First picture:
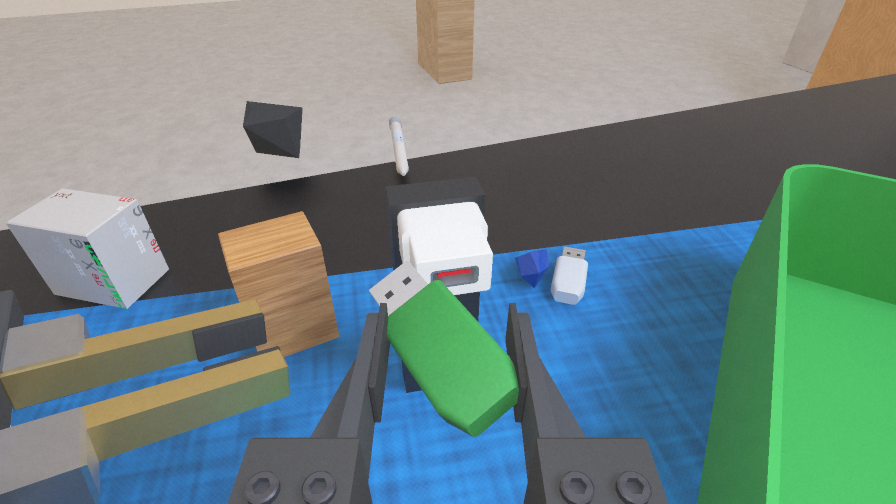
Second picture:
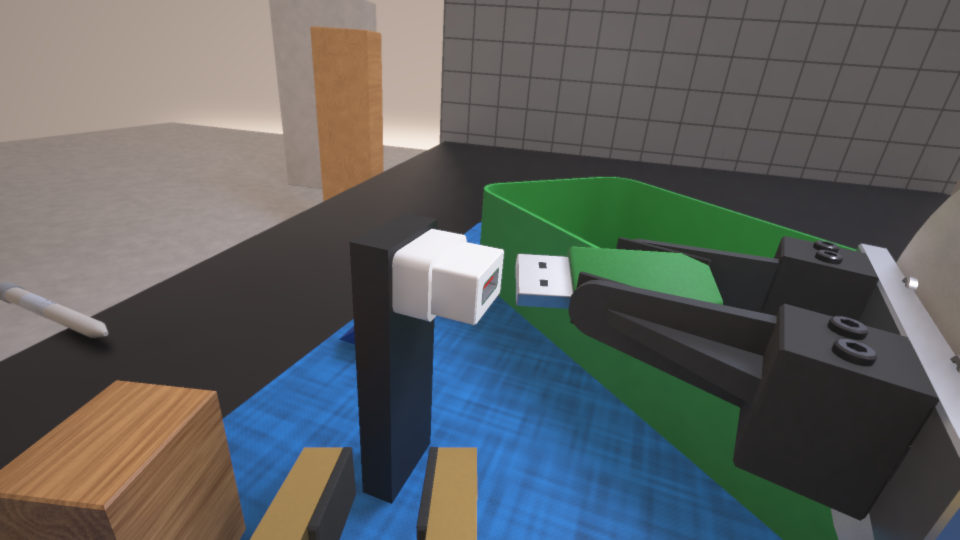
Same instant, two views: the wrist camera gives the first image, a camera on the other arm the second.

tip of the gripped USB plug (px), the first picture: [391, 279]
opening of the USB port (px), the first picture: [454, 277]
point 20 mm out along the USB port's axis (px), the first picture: [471, 327]
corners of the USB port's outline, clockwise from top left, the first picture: [432, 273], [476, 267], [475, 281], [433, 287]
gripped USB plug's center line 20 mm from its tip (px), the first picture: [431, 330]
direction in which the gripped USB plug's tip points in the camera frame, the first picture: [-0.52, -0.52, 0.68]
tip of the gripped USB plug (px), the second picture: [516, 279]
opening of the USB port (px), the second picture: [490, 285]
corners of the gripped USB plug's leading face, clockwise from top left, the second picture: [517, 253], [518, 293], [516, 306], [515, 266]
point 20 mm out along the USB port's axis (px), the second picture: [560, 301]
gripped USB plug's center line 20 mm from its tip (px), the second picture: [604, 284]
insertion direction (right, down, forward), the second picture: [-0.94, -0.20, 0.29]
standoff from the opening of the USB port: 11.7 mm
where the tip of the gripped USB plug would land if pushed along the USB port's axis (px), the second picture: [468, 268]
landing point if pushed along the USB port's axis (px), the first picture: [386, 250]

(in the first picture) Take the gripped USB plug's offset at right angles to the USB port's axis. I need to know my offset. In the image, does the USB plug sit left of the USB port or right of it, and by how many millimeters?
Left of it, 16.3 mm

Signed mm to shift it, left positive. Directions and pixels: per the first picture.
-16.3 mm

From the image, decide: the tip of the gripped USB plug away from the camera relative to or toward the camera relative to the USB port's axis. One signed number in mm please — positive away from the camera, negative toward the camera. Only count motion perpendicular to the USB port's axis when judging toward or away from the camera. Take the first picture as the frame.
-15.6

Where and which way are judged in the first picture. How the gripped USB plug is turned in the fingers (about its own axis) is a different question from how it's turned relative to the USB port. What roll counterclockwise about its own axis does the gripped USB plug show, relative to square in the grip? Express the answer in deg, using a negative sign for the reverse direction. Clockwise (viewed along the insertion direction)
24

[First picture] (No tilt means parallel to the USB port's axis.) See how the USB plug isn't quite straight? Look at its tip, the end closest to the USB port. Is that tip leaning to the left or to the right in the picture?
Left

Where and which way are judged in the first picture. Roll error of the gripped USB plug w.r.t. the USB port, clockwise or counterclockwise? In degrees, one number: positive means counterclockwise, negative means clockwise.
24

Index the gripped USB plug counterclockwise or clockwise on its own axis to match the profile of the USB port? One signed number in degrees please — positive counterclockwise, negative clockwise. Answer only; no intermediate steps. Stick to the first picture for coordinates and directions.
-24
